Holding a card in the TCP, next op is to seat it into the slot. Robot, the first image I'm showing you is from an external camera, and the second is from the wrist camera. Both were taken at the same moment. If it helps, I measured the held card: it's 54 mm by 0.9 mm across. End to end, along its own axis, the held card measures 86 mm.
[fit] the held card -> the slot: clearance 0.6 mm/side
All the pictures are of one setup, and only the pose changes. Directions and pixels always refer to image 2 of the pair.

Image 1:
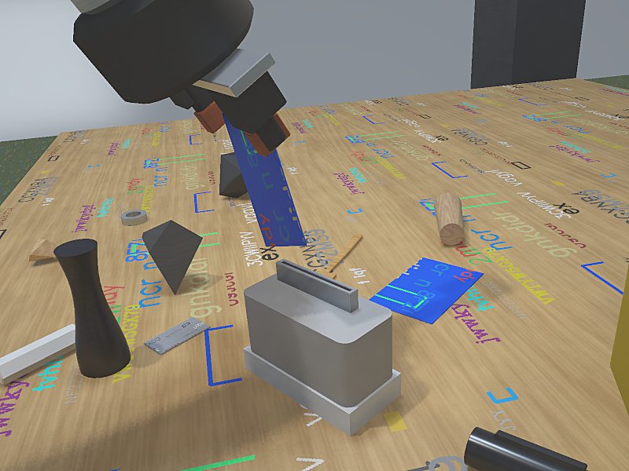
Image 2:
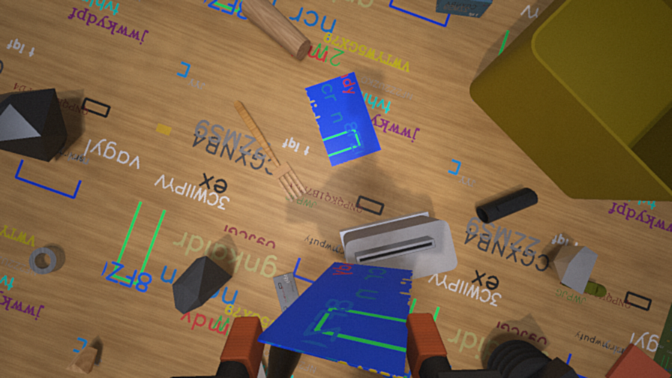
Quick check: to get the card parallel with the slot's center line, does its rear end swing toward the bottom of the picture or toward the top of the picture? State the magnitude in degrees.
4 degrees up

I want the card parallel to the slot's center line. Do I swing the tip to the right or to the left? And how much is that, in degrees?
21 degrees left

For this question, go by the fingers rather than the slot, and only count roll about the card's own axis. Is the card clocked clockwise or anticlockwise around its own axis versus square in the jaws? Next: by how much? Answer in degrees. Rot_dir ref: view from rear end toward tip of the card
1 degree anticlockwise

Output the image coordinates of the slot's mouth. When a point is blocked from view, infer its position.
[396, 252]

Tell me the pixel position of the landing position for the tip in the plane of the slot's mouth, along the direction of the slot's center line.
[368, 261]

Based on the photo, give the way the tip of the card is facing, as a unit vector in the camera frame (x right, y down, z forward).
[0.34, -0.05, 0.94]

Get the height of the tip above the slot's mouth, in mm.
12.5

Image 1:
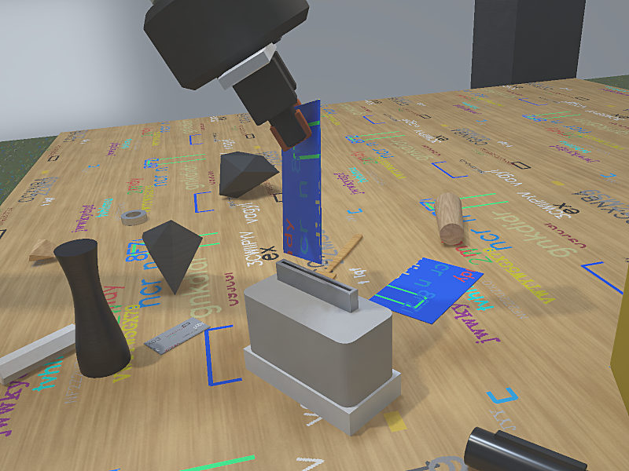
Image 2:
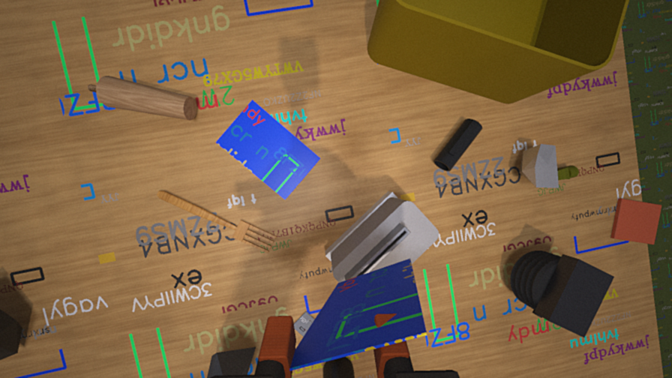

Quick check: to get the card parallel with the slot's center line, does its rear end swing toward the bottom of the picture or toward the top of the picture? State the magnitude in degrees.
3 degrees down

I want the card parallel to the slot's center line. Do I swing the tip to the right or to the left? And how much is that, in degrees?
18 degrees left

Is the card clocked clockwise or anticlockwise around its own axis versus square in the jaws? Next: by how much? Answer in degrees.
22 degrees anticlockwise

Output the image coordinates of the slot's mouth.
[378, 257]

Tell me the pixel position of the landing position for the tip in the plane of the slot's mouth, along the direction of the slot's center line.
[370, 267]

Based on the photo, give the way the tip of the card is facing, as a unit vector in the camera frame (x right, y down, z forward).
[0.25, 0.02, 0.97]

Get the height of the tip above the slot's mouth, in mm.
8.2

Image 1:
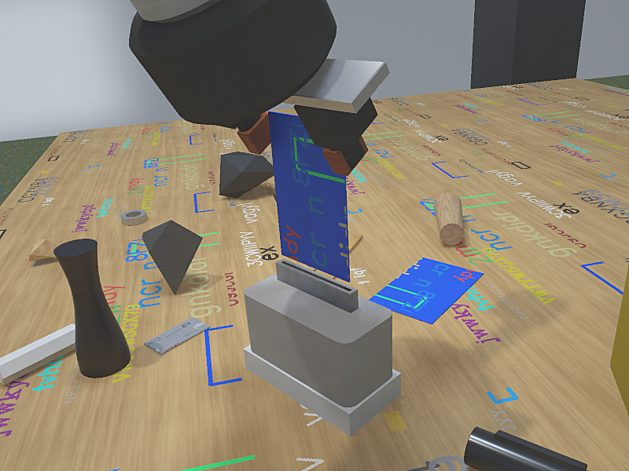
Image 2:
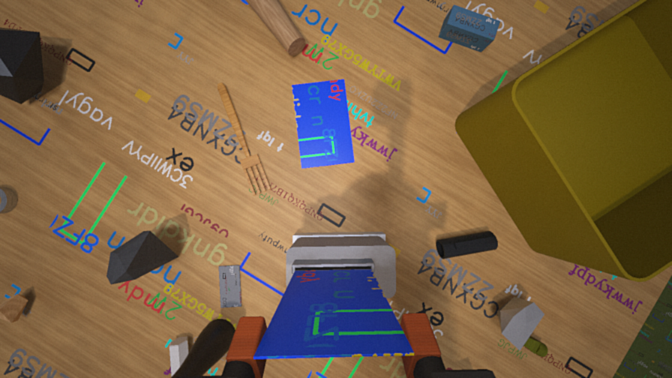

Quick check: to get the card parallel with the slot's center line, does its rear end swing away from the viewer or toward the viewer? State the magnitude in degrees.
0 degrees

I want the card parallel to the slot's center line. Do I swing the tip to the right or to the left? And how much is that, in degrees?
0 degrees

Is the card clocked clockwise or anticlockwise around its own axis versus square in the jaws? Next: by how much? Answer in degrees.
0 degrees

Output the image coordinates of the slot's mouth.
[333, 268]

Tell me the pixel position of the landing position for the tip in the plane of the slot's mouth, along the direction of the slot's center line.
[333, 268]

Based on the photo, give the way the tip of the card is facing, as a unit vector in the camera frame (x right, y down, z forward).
[-0.02, 0.02, 1.00]

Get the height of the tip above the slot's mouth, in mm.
4.5

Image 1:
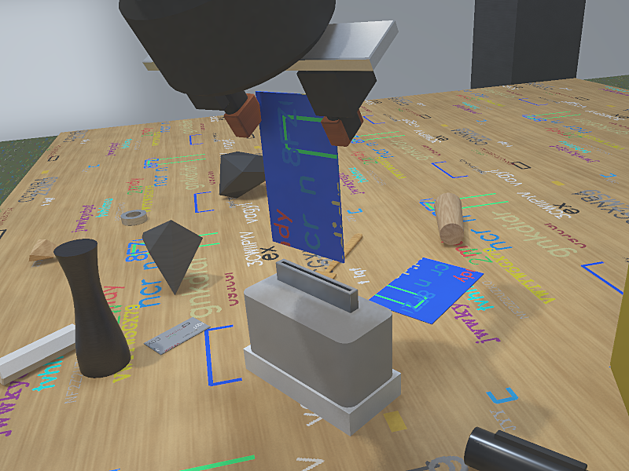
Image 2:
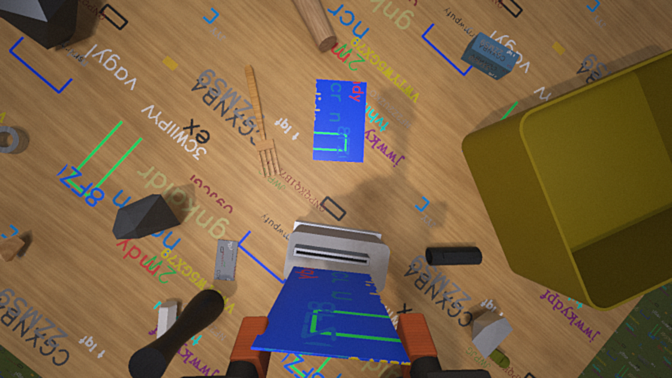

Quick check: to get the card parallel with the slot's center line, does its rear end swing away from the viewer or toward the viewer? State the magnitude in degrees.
1 degree away

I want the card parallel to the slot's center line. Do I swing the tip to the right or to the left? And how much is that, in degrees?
2 degrees left

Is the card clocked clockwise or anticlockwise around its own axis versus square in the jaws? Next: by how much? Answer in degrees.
7 degrees clockwise

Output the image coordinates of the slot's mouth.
[331, 256]

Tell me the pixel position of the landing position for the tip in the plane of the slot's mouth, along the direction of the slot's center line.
[331, 263]

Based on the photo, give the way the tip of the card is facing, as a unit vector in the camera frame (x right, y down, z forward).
[-0.02, 0.02, 1.00]

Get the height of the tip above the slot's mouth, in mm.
16.7
